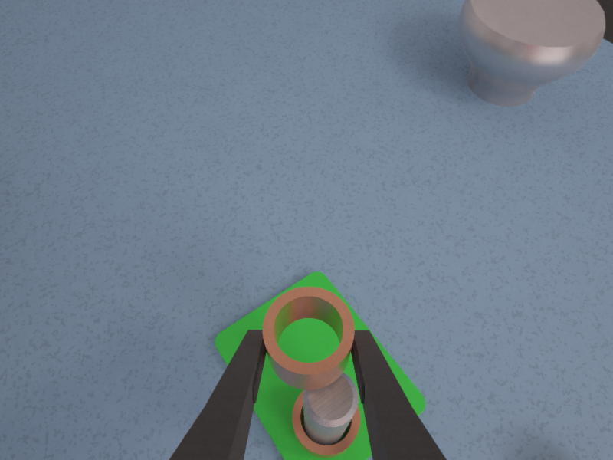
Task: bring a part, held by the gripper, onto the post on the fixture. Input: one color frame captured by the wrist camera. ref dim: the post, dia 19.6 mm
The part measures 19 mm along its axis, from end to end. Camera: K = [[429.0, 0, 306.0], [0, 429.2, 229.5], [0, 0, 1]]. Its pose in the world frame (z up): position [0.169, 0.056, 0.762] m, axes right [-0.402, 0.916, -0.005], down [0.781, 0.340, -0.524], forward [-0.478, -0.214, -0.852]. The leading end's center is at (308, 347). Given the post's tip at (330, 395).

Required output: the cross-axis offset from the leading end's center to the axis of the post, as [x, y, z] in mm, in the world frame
[12.0, 13.7, 0.0]
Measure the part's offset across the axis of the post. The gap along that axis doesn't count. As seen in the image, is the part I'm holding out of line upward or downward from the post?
upward
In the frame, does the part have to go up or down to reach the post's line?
It has to go down in the frame.
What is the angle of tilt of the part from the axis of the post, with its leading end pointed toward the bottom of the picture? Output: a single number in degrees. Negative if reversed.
2
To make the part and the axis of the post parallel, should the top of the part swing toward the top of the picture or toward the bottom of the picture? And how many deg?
2 degrees down
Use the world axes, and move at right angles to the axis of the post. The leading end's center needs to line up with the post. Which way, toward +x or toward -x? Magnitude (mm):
12.0 mm +x
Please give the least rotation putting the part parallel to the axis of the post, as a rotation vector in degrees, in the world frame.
[-1, 2, 0]
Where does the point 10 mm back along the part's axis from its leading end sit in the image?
(308, 337)
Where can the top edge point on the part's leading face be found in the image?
(308, 309)
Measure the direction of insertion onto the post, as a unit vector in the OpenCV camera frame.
[0.00, 0.52, 0.85]
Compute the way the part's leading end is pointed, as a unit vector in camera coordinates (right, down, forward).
[0.01, 0.56, 0.83]
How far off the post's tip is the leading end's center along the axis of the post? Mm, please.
Can't tell exactly when looking along the axis: about 0 to 5 mm. A look from the side would settle it.
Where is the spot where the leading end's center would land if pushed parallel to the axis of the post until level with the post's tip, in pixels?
(308, 348)
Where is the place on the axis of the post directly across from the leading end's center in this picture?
(331, 394)
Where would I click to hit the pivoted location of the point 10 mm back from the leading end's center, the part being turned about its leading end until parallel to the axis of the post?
(308, 339)
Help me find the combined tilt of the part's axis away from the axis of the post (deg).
2
